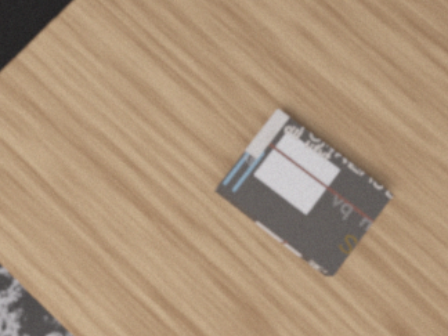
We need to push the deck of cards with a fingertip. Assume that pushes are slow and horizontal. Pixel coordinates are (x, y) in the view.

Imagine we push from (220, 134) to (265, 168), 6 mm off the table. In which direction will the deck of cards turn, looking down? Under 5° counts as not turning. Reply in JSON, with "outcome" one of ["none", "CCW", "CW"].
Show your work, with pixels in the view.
In the view, it goes mostly right.
The center of mass is at (301, 193).
The push's line passes through the center of mass.
Pushing right, through the center of mass, slides it with almost no turn.
Answer: {"outcome": "none"}
